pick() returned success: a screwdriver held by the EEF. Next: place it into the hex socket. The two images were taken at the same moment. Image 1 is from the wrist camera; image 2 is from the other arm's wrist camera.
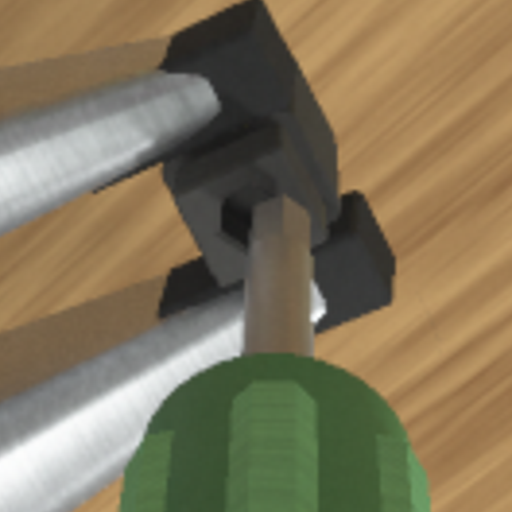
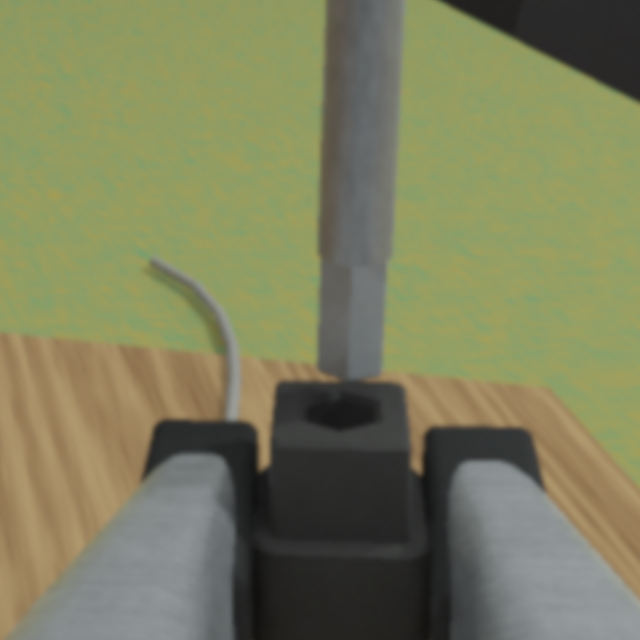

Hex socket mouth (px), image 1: x=249, y=218
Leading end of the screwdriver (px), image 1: x=279, y=221
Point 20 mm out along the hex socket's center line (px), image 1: x=246, y=295
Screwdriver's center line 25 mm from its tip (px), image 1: x=277, y=334
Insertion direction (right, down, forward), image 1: [0.13, -0.34, 0.93]
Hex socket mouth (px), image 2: x=340, y=410
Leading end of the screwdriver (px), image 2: x=349, y=368
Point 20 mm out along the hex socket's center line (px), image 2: x=339, y=168
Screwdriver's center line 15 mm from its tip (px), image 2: x=357, y=192
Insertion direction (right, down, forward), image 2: [0.03, 0.97, 0.23]
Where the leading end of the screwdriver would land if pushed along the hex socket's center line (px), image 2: x=349, y=395
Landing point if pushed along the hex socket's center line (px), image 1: x=279, y=213
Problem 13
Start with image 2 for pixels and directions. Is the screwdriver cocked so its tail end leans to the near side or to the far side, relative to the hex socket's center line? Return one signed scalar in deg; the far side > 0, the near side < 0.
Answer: -1
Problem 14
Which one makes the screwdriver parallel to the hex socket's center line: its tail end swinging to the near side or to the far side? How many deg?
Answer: 1 deg to the far side
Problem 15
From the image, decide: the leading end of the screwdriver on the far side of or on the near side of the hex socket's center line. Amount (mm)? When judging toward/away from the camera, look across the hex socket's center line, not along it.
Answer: 3 mm to the far side
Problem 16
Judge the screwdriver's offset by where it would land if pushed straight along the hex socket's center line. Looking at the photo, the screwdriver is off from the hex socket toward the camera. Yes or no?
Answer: No
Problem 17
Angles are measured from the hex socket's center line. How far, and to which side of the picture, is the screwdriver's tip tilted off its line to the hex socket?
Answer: 2° to the left
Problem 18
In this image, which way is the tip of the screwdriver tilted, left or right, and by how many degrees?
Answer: Left, 2 degrees
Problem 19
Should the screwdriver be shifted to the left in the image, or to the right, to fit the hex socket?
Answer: It should be shifted to the left.
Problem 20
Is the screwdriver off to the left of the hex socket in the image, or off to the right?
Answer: It's off to the right.
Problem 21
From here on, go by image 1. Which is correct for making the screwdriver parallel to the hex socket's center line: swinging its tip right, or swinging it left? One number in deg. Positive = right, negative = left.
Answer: 0
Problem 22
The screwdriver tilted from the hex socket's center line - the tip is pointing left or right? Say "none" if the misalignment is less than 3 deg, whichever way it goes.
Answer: none
